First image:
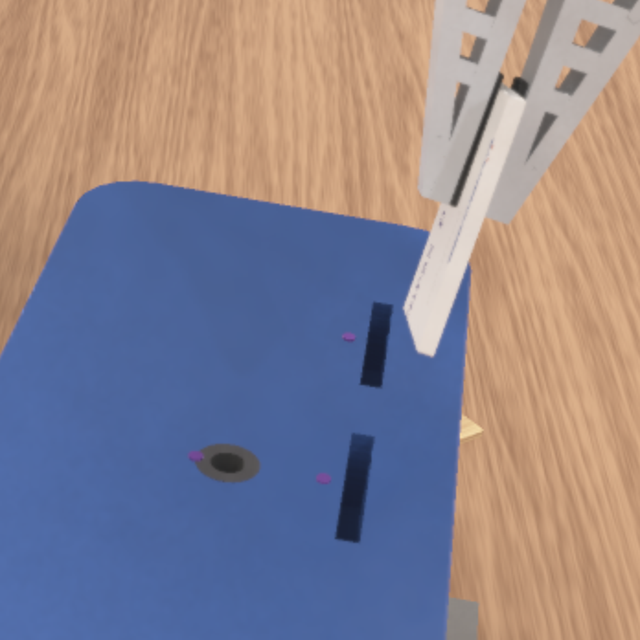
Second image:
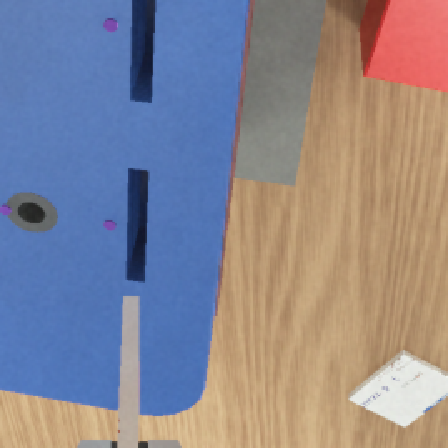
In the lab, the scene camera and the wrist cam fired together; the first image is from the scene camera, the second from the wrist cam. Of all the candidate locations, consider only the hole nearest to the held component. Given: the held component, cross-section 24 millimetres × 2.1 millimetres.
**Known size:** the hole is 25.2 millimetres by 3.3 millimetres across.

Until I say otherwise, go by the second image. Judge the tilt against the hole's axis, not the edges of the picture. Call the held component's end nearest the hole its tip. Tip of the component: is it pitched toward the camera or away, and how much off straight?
Away, 20°
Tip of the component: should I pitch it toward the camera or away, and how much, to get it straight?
Toward, 20°
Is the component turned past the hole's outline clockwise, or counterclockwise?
counterclockwise
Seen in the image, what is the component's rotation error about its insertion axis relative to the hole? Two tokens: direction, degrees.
anticlockwise 3
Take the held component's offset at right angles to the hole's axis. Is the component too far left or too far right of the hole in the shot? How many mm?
Right, 4 mm
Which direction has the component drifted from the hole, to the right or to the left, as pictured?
It has drifted to the right.
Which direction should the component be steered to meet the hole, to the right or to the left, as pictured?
It should be steered to the left.
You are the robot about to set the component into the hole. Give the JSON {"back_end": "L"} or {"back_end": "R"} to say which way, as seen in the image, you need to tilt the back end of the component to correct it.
{"back_end": "L"}
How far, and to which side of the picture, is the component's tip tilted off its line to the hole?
7° to the left
